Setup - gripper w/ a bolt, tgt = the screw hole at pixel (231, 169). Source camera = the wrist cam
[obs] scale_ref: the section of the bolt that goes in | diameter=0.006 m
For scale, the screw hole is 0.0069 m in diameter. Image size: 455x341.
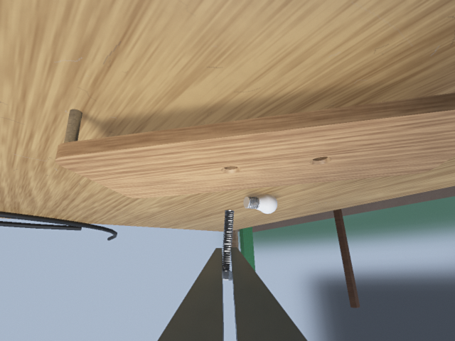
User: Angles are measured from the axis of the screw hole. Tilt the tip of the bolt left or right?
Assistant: Left
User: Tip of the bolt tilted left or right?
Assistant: Right
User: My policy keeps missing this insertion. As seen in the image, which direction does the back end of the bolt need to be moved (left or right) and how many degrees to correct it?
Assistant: Right, 6 degrees
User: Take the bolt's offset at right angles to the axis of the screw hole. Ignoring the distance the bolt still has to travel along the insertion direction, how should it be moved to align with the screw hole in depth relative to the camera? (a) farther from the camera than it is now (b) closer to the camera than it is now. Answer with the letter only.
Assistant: b
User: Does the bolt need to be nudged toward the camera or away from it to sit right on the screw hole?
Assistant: Toward it
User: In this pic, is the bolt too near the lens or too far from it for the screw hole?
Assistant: Too far
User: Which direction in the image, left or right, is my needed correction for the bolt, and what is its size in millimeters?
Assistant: Right, 2 mm
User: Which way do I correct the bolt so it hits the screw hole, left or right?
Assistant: right
